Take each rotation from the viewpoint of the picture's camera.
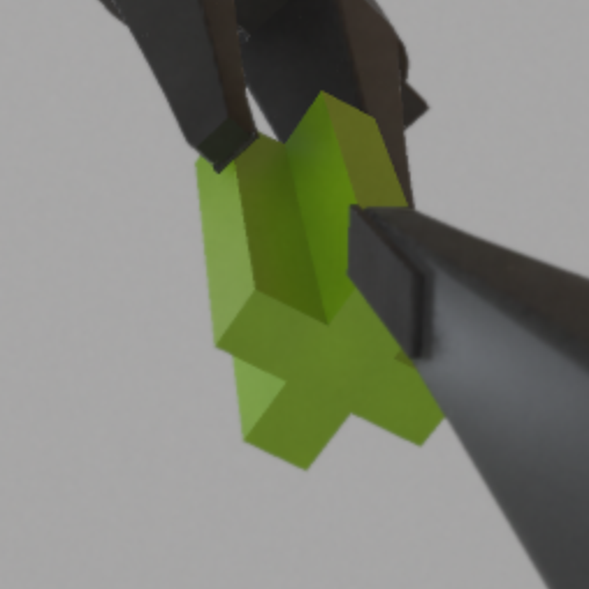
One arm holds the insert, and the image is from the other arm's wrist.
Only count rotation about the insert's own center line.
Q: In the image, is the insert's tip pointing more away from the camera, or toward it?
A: toward

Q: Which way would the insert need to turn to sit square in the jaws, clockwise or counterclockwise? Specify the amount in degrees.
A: 15° clockwise

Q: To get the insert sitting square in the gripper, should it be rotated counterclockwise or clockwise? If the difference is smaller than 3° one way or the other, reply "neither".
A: clockwise
